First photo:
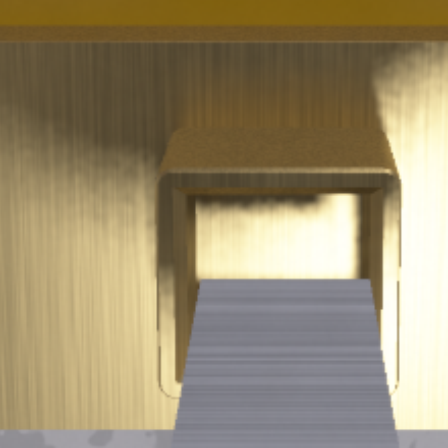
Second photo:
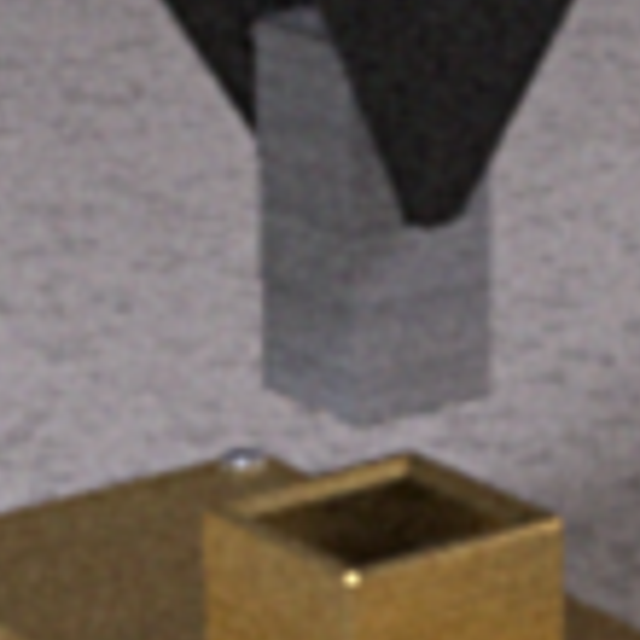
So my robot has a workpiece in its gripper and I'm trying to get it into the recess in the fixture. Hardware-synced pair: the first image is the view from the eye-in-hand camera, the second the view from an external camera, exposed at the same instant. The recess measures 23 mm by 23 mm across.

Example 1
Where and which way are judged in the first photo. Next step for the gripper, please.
It's lined up and straight, so guide it straight in.

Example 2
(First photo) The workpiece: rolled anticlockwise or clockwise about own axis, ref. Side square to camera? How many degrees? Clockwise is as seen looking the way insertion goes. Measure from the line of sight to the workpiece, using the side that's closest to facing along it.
0°

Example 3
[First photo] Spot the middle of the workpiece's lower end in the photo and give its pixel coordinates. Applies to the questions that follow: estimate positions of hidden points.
(285, 355)

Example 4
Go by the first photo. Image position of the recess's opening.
(278, 286)

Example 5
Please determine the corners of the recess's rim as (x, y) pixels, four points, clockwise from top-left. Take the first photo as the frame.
(184, 198), (371, 198), (369, 372), (187, 372)

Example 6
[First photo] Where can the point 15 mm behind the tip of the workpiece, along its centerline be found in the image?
(285, 437)

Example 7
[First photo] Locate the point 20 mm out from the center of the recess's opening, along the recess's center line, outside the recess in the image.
(277, 374)

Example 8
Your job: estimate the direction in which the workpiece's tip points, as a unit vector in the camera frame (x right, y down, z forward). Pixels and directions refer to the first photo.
[0.00, -0.15, 0.99]

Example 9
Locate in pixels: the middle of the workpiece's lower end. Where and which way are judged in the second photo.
(377, 393)

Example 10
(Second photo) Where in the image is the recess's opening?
(382, 510)

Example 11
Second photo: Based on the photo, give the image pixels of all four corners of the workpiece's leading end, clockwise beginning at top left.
(268, 389), (395, 358), (487, 396), (358, 429)

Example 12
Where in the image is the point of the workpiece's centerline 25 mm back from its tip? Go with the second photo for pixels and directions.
(373, 177)

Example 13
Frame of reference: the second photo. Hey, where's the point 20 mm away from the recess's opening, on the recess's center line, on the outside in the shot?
(380, 341)

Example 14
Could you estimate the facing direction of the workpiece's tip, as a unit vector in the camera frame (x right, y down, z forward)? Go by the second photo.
[0.01, 0.97, 0.22]

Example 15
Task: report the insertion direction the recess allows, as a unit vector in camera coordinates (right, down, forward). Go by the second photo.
[0.01, 0.97, 0.22]

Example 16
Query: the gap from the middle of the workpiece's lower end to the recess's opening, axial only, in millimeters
14 mm

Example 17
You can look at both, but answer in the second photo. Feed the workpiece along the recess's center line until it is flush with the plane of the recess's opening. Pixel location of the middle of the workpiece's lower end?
(379, 514)

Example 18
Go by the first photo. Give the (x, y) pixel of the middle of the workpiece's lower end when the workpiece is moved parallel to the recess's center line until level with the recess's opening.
(285, 295)
